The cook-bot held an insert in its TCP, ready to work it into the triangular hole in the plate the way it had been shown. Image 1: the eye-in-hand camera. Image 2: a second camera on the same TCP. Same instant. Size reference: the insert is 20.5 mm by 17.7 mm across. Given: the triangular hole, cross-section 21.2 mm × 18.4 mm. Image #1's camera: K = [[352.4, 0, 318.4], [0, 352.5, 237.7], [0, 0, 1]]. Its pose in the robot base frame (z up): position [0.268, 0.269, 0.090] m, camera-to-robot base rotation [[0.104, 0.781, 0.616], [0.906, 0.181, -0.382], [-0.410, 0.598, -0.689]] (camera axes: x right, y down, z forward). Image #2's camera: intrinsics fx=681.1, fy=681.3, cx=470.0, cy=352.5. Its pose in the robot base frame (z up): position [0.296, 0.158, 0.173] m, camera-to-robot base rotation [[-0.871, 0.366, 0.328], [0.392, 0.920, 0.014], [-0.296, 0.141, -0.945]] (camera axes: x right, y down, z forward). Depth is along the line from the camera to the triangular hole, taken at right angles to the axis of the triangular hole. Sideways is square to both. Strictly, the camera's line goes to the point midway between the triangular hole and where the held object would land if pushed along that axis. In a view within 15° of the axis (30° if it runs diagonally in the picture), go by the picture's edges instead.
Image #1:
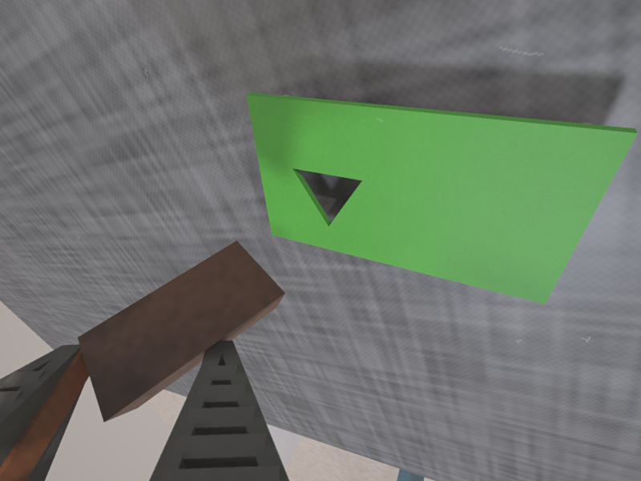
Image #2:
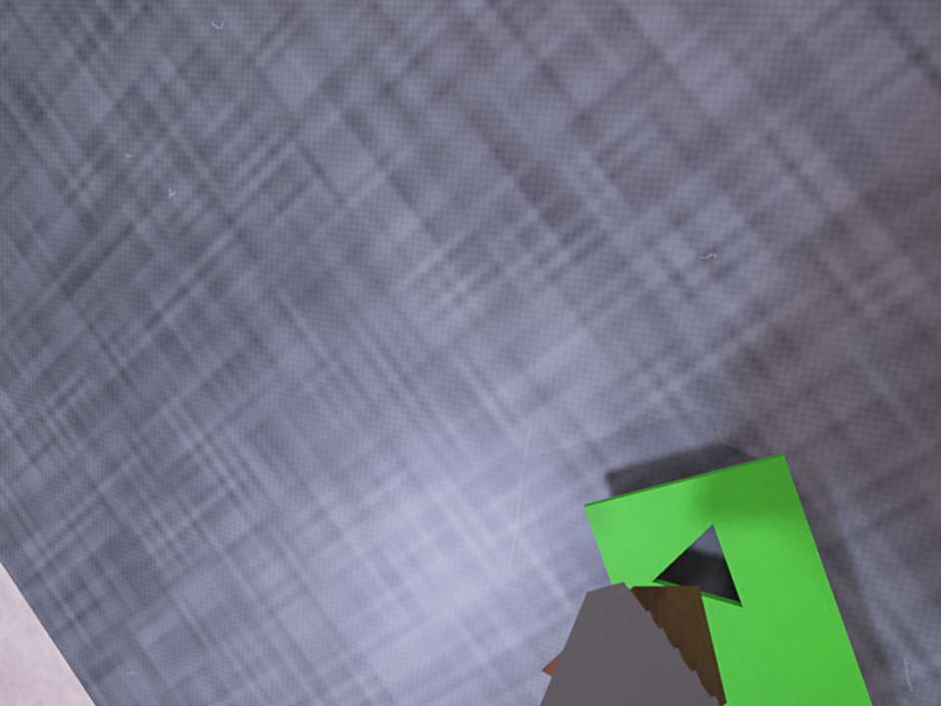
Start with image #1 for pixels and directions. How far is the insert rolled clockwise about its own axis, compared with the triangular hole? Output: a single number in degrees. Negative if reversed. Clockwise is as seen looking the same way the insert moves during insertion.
1
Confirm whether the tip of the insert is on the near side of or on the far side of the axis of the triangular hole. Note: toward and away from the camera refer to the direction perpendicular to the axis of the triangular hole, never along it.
Far side
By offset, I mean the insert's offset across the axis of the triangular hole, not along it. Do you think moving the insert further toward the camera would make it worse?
No
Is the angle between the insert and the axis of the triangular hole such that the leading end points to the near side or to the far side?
Near side
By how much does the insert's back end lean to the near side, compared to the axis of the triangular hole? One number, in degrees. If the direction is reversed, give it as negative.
-23
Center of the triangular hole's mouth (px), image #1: [326, 193]
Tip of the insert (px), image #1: [265, 280]
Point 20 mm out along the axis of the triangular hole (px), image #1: [295, 234]
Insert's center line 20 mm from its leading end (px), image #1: [187, 334]
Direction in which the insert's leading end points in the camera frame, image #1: [0.78, -0.52, 0.36]
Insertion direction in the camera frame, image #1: [0.41, -0.60, 0.69]
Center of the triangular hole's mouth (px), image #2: [701, 571]
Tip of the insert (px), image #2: [682, 646]
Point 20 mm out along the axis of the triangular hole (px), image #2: [704, 613]
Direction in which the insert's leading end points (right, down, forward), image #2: [0.54, 0.27, 0.80]
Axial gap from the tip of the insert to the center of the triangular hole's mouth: 3.33 cm
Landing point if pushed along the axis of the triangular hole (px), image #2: [682, 569]
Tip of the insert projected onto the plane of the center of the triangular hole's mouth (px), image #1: [323, 204]
